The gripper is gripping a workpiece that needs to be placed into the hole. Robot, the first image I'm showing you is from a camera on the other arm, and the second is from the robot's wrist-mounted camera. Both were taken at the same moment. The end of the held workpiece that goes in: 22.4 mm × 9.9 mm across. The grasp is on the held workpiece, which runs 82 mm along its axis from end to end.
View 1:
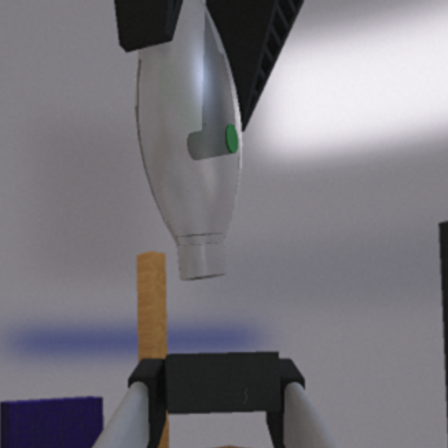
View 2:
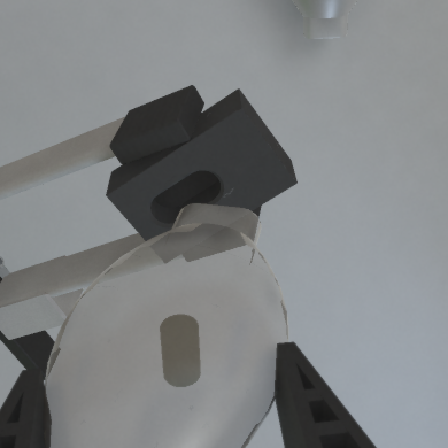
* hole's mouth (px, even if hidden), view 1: [214, 355]
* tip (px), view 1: [204, 277]
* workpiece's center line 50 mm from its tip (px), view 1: [190, 116]
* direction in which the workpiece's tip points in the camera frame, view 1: [0.09, 0.98, 0.19]
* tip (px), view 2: [220, 220]
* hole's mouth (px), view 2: [185, 199]
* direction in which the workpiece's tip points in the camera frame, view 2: [0.21, -0.47, 0.86]
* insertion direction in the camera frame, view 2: [-0.03, -0.41, 0.91]
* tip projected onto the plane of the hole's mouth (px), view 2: [217, 174]
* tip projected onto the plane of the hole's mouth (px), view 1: [206, 357]

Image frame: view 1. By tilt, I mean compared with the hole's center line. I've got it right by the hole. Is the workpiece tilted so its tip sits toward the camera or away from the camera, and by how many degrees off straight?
Tip away from the camera, 14°

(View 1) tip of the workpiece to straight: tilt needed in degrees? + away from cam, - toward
-14°

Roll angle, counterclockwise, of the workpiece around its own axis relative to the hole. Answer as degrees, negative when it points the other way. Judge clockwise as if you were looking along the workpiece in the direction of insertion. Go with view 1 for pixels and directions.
-34

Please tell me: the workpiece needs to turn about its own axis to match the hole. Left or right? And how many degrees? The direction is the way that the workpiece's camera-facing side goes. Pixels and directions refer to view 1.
right, 34°

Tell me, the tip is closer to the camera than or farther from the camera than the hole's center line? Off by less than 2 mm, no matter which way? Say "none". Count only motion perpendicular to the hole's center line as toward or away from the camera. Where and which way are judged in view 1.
farther

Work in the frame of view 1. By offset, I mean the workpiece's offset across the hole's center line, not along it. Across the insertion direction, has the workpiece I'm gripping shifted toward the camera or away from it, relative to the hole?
It has shifted away from the camera.

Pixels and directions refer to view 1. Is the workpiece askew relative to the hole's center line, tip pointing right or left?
right

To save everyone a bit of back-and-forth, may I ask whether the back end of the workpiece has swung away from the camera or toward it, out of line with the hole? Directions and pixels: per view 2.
Away
